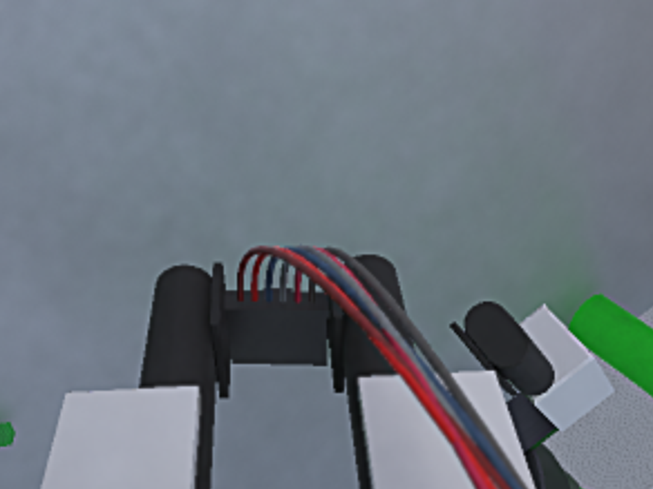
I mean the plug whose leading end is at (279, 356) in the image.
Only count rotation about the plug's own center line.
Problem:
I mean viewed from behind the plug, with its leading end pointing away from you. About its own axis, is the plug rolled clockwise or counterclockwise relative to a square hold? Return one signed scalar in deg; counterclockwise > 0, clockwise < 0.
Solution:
-6

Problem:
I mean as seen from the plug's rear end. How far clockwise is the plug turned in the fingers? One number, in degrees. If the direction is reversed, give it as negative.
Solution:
6

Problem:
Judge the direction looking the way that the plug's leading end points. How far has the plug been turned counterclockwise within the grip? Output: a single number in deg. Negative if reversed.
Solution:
-6

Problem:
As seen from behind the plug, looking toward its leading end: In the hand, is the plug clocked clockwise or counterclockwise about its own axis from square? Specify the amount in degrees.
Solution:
6 deg clockwise
